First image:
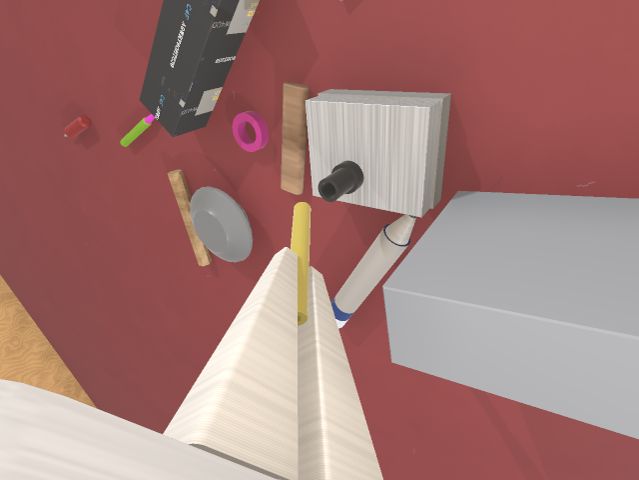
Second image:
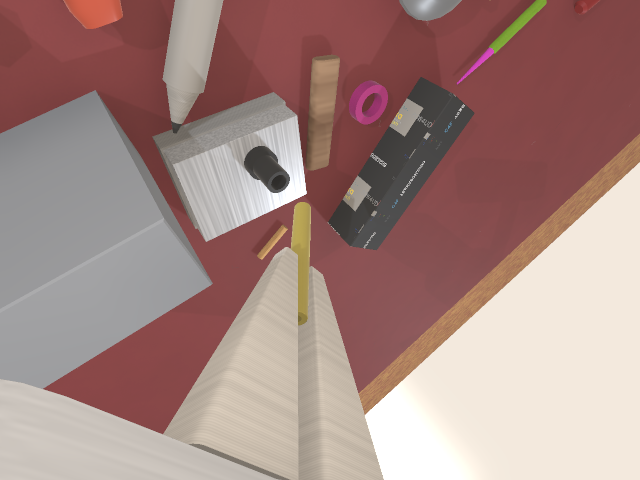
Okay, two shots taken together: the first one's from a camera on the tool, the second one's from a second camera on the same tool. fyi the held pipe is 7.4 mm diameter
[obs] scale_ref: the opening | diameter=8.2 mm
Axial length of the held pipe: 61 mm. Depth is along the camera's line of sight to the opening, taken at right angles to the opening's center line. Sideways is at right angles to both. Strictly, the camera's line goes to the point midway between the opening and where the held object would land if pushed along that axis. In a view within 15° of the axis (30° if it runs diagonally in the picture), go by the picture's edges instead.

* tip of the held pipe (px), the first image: (302, 208)
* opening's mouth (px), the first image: (328, 190)
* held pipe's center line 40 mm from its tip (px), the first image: (298, 272)
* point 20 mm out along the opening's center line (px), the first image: (304, 206)
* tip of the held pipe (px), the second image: (302, 208)
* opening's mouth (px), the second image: (278, 182)
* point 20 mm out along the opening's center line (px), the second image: (300, 206)
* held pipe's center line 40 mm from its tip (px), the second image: (298, 272)
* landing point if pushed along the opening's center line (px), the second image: (278, 182)
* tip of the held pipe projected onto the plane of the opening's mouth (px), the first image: (328, 190)

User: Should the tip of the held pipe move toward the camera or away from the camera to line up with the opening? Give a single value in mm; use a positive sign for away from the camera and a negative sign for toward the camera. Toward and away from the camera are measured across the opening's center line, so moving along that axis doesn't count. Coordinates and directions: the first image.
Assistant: +0.2

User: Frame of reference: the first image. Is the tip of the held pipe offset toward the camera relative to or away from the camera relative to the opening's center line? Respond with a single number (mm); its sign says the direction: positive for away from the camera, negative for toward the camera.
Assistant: -0.2

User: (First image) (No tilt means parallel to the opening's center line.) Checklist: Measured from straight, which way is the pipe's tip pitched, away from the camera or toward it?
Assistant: The tip is pitched 20.8° away from the camera.

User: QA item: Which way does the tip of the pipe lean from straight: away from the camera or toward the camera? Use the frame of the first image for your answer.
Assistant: The tip leans 20.8° away from the camera.

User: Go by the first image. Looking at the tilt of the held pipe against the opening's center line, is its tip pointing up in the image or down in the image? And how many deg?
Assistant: up, 26.7°

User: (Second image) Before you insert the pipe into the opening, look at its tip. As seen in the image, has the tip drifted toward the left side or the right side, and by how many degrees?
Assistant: The right side, 24.3 degrees

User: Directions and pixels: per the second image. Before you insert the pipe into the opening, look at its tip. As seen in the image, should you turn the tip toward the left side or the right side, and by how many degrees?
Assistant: The left side, 24.3 degrees
